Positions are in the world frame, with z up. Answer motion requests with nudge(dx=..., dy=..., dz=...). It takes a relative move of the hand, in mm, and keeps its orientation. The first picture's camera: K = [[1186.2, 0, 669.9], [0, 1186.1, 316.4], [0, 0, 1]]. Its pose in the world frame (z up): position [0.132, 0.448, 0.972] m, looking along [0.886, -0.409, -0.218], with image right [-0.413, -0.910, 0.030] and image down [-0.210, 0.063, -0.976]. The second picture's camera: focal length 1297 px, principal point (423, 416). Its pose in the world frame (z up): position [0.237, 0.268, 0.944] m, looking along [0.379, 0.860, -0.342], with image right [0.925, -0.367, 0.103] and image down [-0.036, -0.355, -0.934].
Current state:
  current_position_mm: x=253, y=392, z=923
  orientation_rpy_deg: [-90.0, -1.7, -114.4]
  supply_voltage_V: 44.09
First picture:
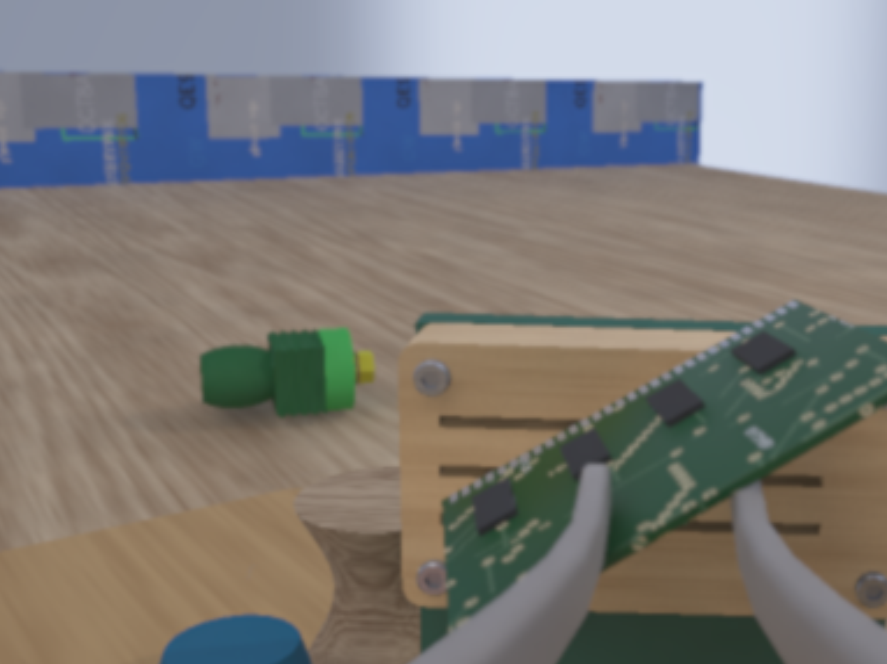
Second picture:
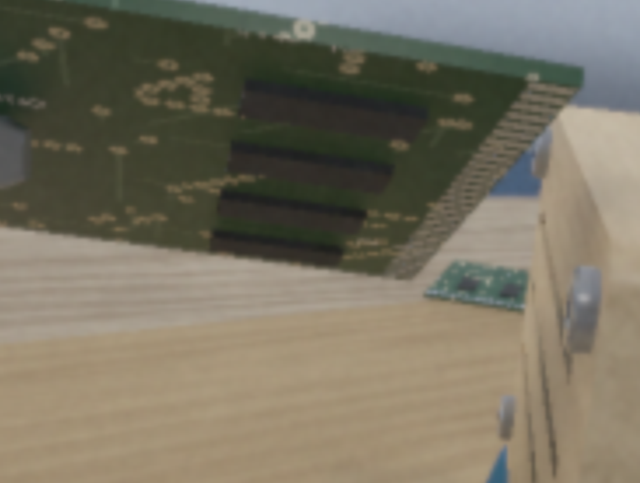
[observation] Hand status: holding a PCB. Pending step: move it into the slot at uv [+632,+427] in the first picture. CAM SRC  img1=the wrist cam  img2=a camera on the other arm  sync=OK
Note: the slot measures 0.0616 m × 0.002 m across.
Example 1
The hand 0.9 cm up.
nudge(dx=0, dy=0, dz=9)
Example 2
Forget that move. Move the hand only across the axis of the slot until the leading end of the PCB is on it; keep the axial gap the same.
nudge(dx=-1, dy=-1, dz=-6)
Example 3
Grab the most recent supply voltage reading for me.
44.09 V
